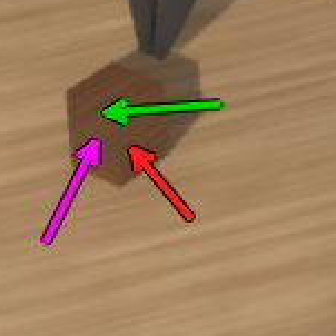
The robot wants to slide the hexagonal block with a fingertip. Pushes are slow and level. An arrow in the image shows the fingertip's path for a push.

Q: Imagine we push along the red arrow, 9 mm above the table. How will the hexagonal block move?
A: It slides along with almost no turn.
